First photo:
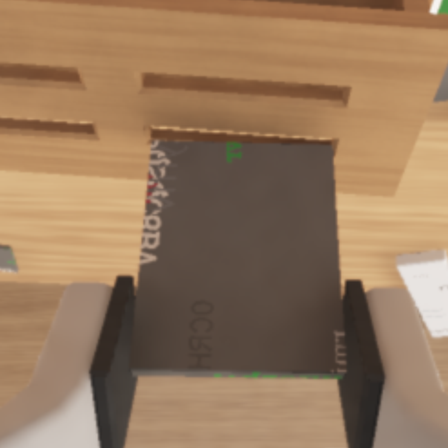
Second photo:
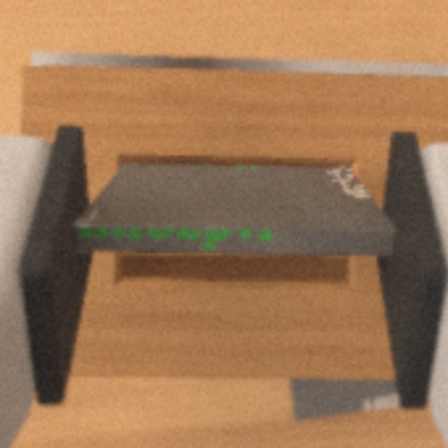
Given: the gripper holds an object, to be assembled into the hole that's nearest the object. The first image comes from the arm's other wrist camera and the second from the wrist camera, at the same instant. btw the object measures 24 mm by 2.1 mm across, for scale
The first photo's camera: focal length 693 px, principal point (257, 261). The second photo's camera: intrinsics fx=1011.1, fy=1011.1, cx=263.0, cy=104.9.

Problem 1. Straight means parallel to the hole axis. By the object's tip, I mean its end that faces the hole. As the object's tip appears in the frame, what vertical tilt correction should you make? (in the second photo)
Tip tilted down
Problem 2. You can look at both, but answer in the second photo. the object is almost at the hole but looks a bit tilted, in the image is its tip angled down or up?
its tip is angled up.
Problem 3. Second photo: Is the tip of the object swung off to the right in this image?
Yes.
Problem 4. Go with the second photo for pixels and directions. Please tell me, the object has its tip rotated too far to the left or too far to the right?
Too far to the right.
